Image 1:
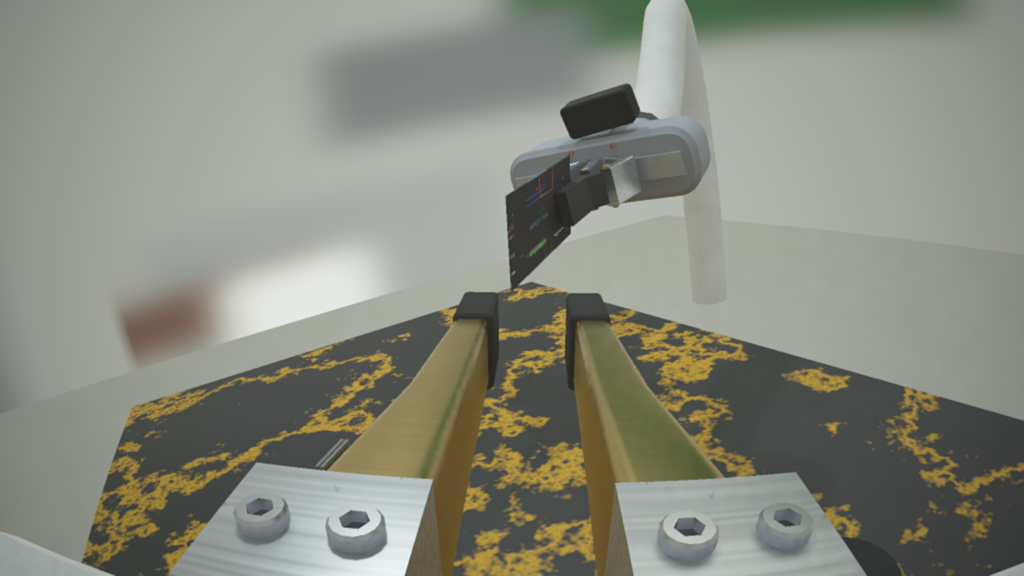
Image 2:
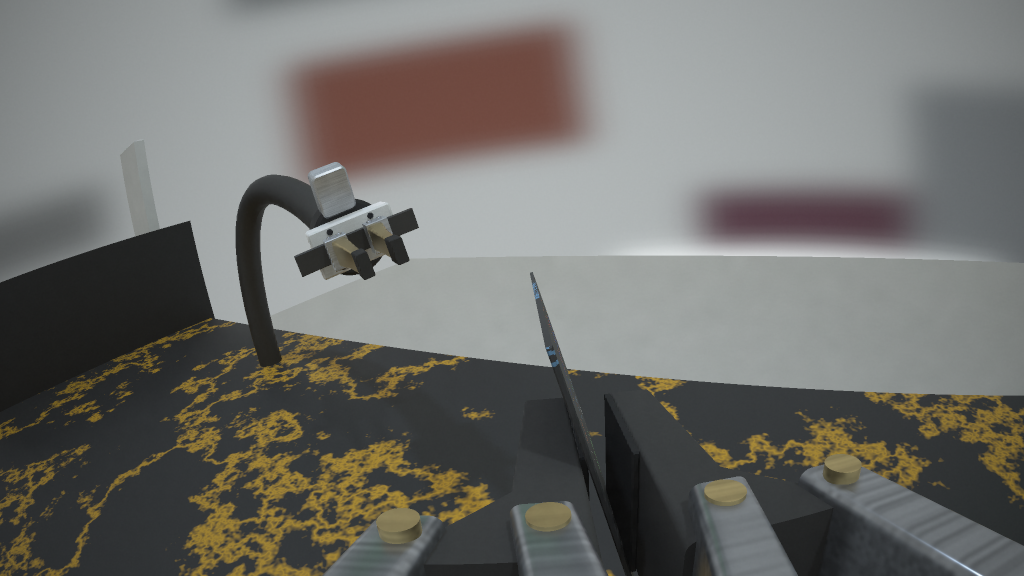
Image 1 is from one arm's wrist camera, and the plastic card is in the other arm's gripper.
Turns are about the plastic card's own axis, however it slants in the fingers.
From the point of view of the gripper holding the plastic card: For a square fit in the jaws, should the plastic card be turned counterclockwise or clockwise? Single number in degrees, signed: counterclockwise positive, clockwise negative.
-15.1
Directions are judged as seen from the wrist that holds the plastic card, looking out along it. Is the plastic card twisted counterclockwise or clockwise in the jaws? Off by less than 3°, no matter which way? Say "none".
counterclockwise
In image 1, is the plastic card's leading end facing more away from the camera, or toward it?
toward
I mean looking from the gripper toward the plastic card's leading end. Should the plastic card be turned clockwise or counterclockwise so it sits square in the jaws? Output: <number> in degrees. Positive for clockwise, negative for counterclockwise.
15.1
